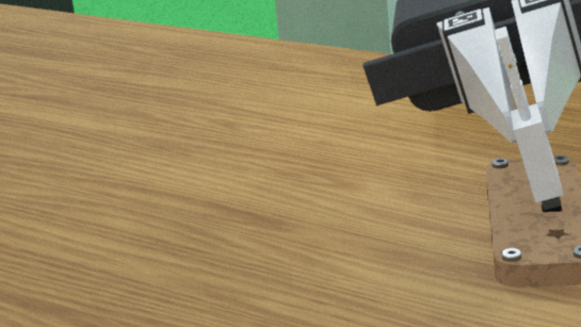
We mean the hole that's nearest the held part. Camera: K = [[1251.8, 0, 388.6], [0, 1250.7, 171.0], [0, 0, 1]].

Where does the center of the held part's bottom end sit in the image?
[551, 204]

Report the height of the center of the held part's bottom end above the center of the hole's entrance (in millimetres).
3 mm

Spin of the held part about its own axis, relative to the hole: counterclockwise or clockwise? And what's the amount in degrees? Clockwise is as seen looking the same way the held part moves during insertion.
0°

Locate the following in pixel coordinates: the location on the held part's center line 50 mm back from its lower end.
[512, 70]

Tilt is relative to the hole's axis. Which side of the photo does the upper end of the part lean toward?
The left.

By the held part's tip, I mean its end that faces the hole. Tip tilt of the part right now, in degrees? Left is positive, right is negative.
-14°

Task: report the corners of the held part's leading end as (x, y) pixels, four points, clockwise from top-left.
[542, 202], [560, 197], [561, 205], [543, 210]

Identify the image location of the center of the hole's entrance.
[551, 207]

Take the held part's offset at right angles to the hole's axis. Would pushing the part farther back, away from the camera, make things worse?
No

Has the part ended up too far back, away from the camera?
No

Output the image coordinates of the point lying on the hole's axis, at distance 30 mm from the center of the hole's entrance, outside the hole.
[550, 126]

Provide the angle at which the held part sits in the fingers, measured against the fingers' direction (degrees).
90°

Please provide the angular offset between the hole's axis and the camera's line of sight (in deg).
66°

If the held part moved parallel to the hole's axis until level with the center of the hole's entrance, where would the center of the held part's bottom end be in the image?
[552, 211]

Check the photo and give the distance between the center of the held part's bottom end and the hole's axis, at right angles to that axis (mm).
3 mm
